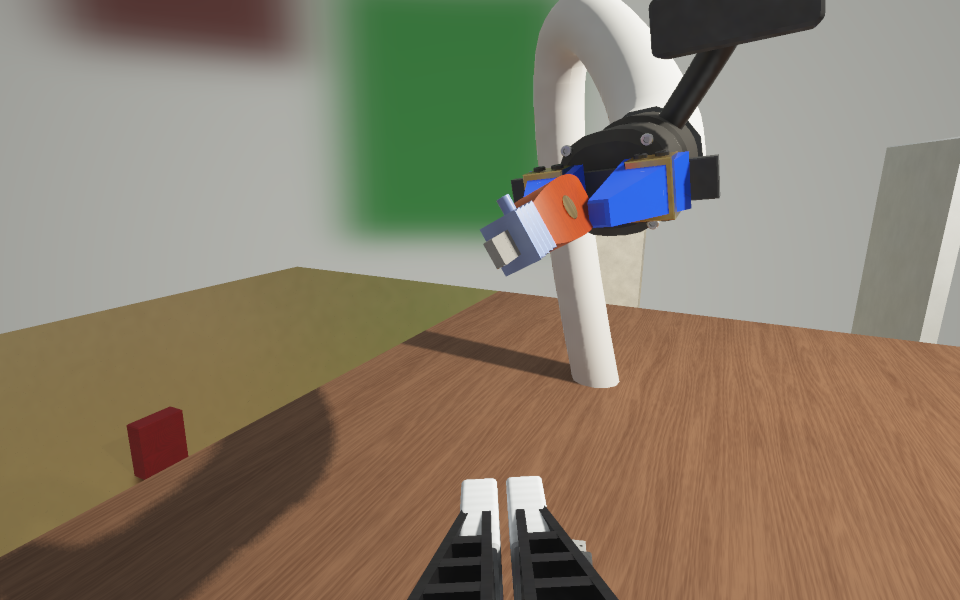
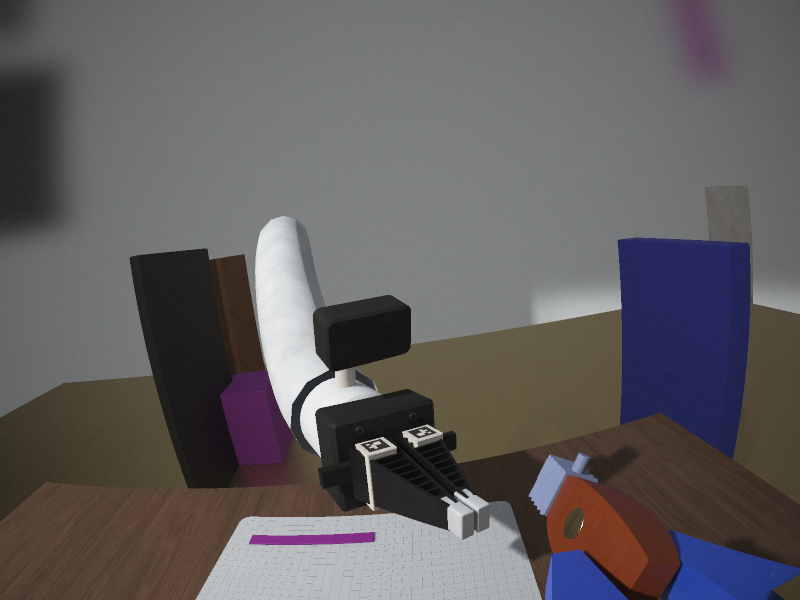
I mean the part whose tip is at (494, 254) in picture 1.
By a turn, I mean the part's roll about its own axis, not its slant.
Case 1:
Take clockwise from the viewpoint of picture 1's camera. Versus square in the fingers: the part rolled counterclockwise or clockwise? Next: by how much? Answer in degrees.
Counterclockwise, 22.3 degrees

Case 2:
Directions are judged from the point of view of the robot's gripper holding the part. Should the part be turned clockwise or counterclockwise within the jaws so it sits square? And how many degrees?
Counterclockwise, 22.3 degrees

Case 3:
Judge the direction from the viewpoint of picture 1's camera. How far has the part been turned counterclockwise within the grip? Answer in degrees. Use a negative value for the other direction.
22.3

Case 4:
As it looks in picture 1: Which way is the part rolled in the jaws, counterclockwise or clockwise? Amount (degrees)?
Counterclockwise, 22.3 degrees
